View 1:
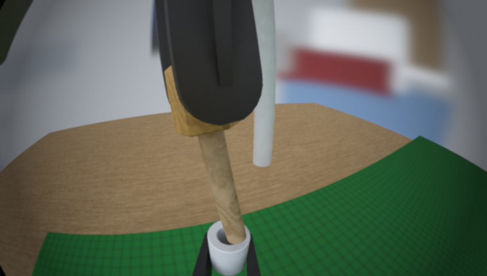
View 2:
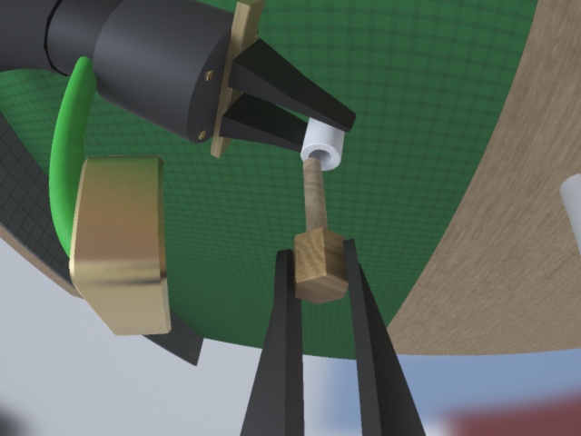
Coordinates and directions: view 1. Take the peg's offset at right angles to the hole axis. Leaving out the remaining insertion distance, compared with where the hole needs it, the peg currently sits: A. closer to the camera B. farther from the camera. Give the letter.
A

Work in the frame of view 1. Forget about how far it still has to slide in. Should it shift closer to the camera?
No

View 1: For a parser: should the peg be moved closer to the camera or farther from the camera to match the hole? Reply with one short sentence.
It should be moved farther from the camera.

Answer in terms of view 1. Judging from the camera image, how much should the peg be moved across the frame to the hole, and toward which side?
3.2 mm toward the left

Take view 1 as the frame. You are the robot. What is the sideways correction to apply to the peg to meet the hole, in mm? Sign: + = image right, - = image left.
-3.2 mm

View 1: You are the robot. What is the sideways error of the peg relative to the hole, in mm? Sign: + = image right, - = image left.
+3.2 mm

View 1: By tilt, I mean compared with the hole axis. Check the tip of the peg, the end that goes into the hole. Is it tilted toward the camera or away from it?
Toward the camera

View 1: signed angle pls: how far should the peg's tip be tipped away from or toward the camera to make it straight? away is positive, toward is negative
+8.0°

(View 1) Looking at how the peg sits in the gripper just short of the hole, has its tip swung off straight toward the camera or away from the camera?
Its tip has swung 8.0° toward the camera.

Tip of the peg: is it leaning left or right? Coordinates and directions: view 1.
Right.

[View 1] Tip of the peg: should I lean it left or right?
Left.

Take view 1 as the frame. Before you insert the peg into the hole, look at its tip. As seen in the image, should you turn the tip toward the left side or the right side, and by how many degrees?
The left side, 13.4 degrees
